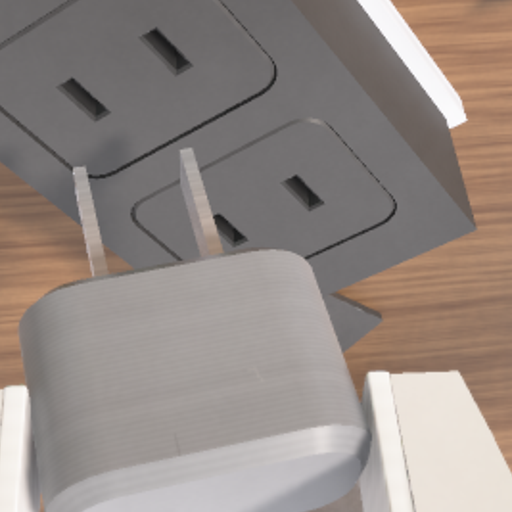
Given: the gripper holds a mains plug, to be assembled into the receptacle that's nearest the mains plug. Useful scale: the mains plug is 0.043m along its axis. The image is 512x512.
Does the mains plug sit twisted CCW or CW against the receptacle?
It sits twisted 35° CW.

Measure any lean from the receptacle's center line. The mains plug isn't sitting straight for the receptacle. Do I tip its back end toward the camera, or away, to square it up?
Toward

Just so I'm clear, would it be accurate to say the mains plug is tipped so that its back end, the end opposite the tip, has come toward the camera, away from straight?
No

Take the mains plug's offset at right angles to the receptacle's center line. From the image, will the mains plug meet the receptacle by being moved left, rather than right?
Yes

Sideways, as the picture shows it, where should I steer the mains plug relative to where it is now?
Further left

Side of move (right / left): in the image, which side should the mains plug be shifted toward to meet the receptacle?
Left

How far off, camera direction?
6.1 mm too far from the camera.

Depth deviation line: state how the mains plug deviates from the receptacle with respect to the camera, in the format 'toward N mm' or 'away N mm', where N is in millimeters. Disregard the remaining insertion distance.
away 6.1 mm

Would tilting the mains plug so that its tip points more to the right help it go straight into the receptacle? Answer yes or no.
yes

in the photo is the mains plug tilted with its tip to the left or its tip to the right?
left
